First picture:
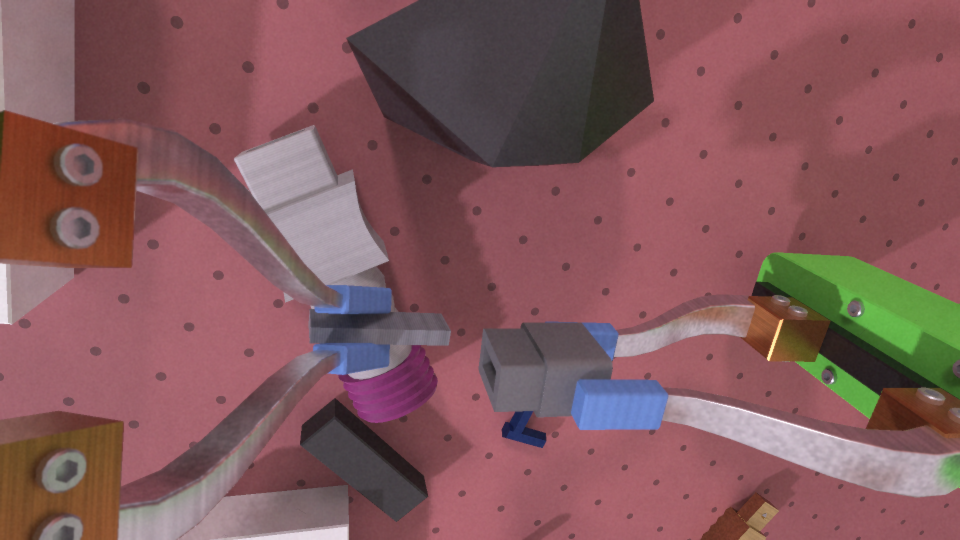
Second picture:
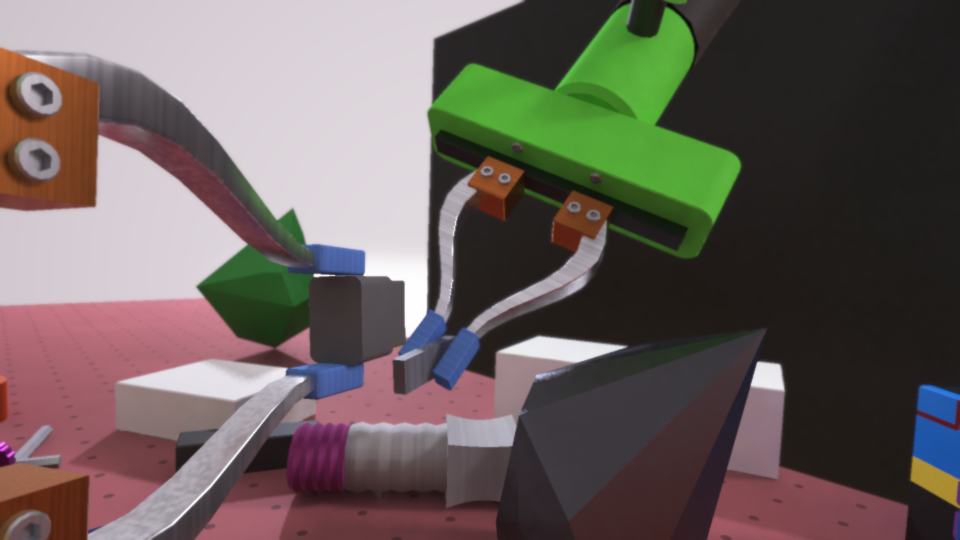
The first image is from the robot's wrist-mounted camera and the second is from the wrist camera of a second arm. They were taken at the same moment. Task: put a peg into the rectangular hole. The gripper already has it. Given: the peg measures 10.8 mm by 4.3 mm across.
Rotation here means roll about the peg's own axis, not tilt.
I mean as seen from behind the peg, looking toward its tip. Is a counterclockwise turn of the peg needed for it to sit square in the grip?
Yes

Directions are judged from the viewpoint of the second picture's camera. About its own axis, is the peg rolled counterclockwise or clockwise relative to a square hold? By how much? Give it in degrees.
Counterclockwise, 23°

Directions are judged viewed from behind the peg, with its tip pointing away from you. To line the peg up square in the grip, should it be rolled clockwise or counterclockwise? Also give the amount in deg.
Counterclockwise, 23°
